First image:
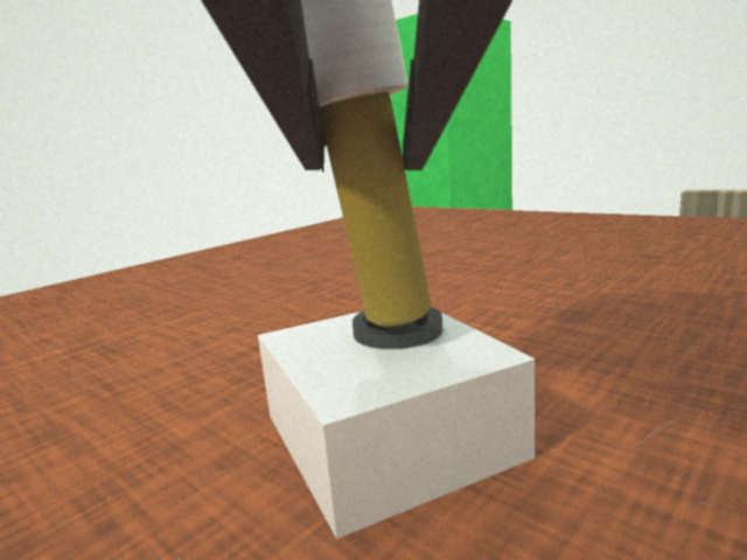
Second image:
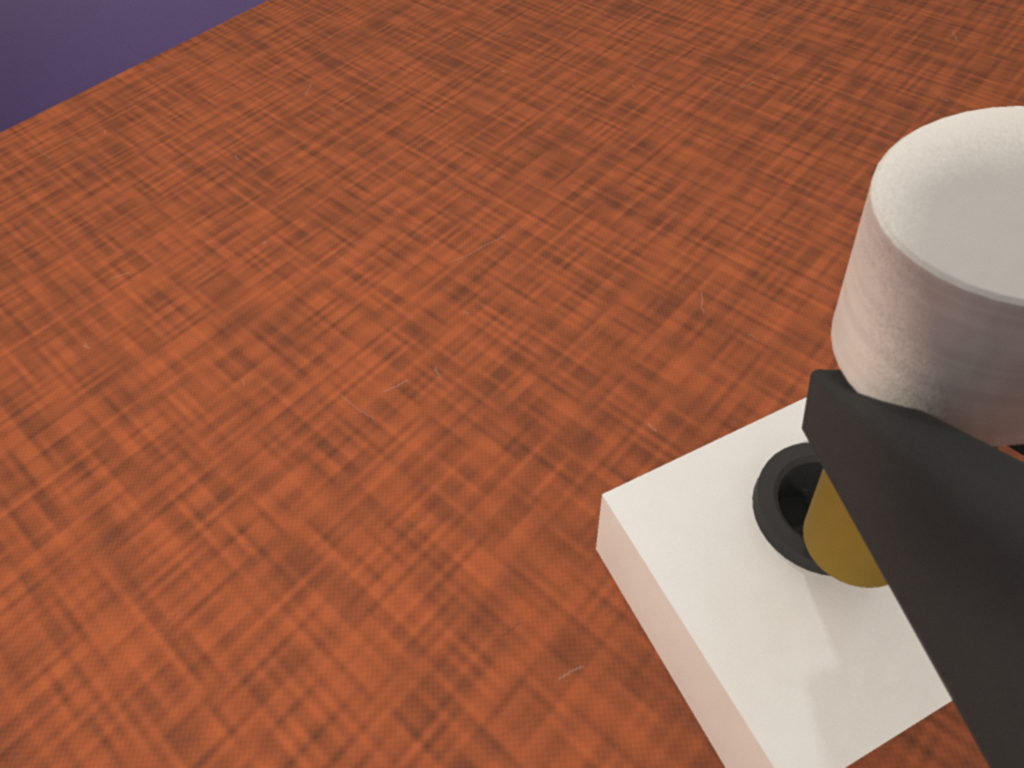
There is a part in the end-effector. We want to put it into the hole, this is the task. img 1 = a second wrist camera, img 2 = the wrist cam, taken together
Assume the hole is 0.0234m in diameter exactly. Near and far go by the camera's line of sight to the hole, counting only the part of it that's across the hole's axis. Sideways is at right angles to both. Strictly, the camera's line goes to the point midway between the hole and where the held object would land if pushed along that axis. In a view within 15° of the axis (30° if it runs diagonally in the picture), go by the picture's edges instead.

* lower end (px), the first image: (399, 314)

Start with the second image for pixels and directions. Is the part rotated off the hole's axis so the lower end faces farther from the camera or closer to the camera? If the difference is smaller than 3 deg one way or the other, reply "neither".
farther

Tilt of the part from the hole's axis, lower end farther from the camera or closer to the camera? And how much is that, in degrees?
farther, 5 deg
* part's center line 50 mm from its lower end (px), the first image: (368, 170)
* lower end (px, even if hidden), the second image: (856, 541)
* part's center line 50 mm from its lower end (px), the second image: (917, 424)
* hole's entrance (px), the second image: (828, 501)
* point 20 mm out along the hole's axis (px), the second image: (857, 460)

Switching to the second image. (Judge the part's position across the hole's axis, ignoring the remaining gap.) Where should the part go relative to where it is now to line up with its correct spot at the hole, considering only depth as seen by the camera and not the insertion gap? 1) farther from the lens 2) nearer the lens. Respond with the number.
1

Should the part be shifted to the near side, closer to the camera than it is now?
No
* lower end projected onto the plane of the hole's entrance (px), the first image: (400, 330)
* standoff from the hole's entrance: 5.6 mm
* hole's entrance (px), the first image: (396, 317)
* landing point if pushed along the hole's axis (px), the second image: (847, 551)
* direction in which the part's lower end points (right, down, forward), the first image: [0.21, 0.94, 0.26]

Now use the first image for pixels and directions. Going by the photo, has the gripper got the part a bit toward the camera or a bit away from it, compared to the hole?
A bit toward the camera, 12.9 mm.
